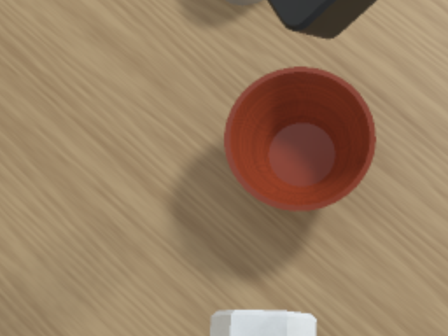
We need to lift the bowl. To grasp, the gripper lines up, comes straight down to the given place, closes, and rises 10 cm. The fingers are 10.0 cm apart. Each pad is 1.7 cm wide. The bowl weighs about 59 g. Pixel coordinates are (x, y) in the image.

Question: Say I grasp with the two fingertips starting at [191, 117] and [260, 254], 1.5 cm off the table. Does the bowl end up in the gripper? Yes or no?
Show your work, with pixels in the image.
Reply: Way in: clear.
The fingers overlap it by 2.5 cm from their tips.
They only catch its edge, so the first finger pushes it aside.
Answer: No
